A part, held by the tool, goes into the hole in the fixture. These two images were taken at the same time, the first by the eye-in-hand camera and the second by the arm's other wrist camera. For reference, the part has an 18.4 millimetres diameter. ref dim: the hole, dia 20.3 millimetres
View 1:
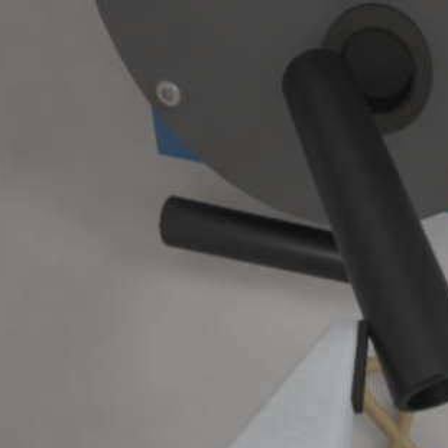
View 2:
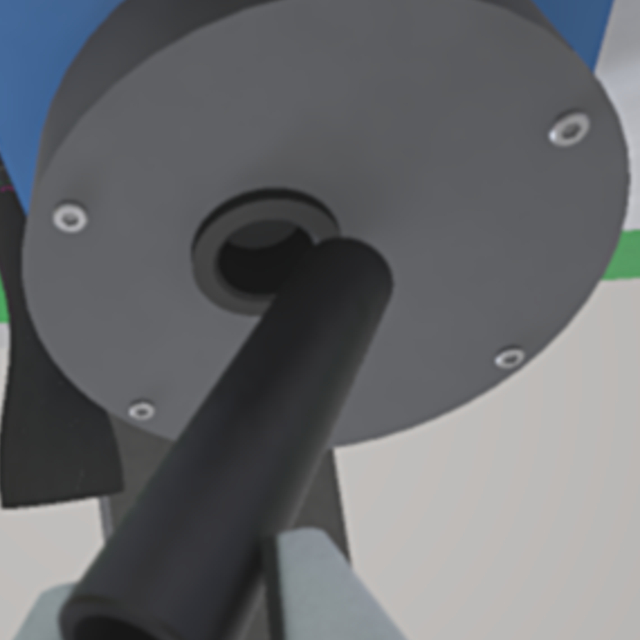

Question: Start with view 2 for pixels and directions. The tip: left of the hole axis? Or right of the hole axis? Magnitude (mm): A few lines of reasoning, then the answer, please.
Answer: Tip at [344, 281], hole at [267, 262]
Gap along the axis ≈ 11.3 mm
Pushed straight in, it lands at [333, 243]
Its miss has a component of 68.8 px right
Scale that way ≈ 5.03 px/mm
Offset = 68.8 / 5.03 = 13.7 mm
Answer: right, 13.7 mm
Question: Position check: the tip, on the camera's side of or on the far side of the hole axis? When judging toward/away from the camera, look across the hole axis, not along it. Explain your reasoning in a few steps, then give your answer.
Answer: View 2: tip at [344, 281], hole at [267, 262]
View 1: tip at [318, 84], hole at [375, 75]
Let g be the gap along the axis, d the offset away from view 2's camera, and s the offset to the right in view 2
s ≈ 13.7 mm
In view 2 it looks 6.3 mm out along the axis: 0.67 g + 0.74 d - 0.05 s = 6.3
In view 1 it looks 5.9 mm out along the axis: 0.24 g - 0.95 d + 0.18 s = 5.9
Solving: g = 11.3 mm, d = -0.8 mm
Answer: camera's side
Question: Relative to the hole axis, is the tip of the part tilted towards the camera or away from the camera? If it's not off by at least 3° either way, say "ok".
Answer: away
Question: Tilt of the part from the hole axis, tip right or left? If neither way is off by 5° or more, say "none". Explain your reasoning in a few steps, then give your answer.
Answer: Tip at [344, 281]
50 mm back along its center line: [255, 441]
If it were straight, that would be at [408, 514]
The difference has a component of 132.2 px left
At about 7.13 px/mm, that's 132.2 / 7.13 = 18.5 mm
Its rear end leans asin(18.5 / 50) = 22° that way, so its tip points right
Answer: right
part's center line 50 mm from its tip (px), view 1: [380, 237]
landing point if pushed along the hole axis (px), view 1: [324, 73]
